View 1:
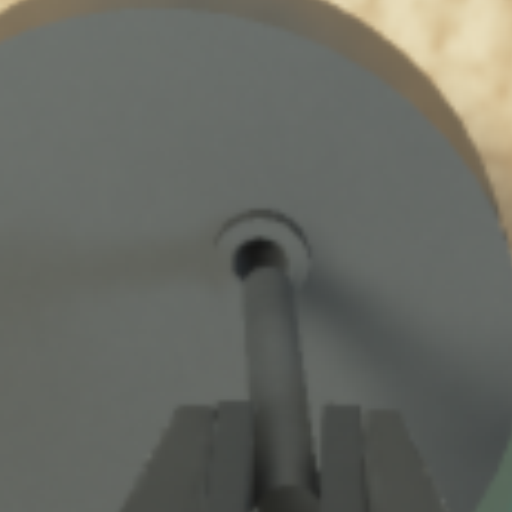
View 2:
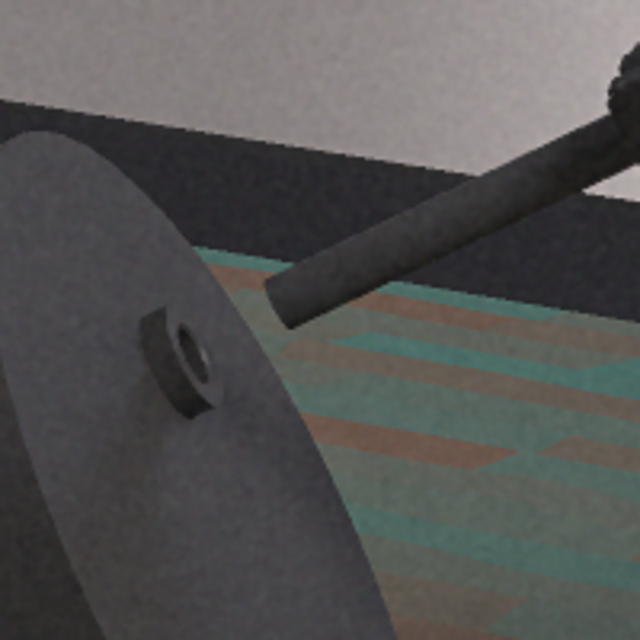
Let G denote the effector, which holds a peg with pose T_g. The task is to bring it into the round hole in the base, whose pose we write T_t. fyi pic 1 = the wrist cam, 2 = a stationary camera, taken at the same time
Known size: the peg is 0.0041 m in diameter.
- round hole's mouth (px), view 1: x=260, y=264
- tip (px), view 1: x=267, y=290
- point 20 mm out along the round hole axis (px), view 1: x=251, y=365
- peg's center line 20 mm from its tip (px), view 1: x=278, y=400
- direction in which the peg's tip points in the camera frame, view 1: [0.03, -0.47, 0.88]
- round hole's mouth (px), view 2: x=194, y=354
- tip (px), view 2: x=278, y=304
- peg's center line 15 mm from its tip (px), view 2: x=462, y=215
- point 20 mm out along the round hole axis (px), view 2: x=438, y=243
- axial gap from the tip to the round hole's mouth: 7.1 mm
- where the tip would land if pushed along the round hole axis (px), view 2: x=192, y=343
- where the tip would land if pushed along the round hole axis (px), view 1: x=269, y=257

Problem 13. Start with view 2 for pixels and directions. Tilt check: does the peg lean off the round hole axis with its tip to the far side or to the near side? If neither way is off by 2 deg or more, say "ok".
near side

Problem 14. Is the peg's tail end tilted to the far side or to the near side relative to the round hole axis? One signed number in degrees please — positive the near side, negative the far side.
-3

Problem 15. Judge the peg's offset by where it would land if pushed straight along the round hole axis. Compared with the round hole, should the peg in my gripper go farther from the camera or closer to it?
It should go closer to the camera.

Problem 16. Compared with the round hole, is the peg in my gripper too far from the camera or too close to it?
It's too far from the camera.
